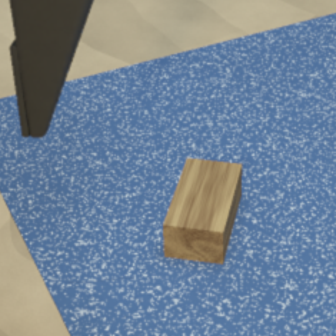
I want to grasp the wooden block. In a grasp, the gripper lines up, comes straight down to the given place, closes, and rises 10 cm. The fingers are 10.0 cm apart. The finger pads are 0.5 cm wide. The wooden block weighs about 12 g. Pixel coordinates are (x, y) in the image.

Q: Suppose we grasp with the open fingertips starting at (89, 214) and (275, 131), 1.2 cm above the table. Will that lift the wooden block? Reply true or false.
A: false
